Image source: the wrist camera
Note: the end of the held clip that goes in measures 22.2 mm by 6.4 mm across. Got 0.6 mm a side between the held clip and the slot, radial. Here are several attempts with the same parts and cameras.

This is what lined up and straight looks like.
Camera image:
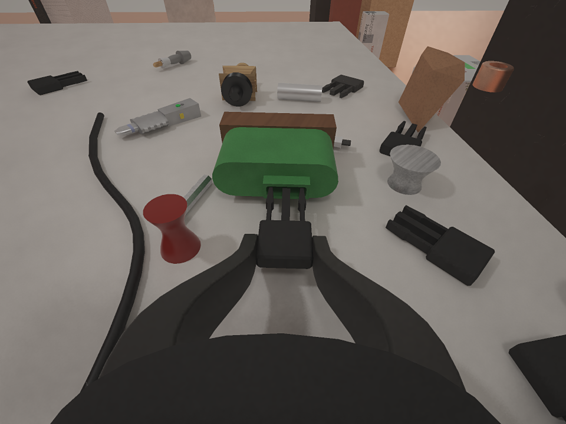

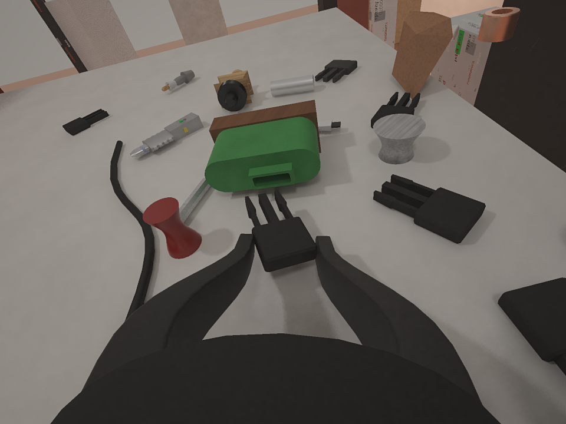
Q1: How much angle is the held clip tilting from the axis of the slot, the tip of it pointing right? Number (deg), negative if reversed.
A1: -20

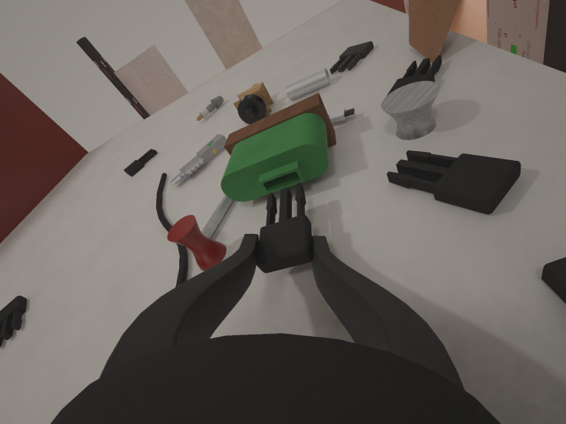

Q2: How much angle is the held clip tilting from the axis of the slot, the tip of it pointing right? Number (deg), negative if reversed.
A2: -3

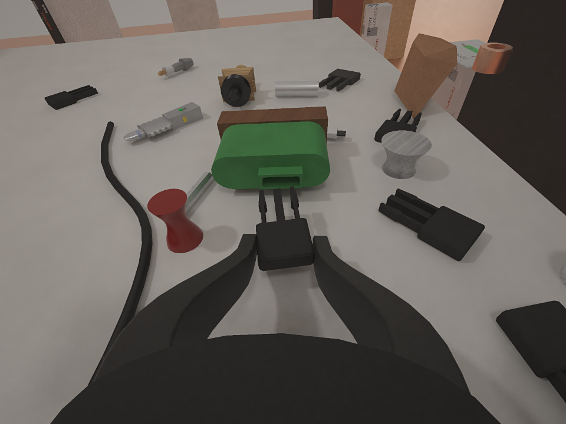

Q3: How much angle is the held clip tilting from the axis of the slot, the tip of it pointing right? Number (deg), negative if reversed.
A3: -8
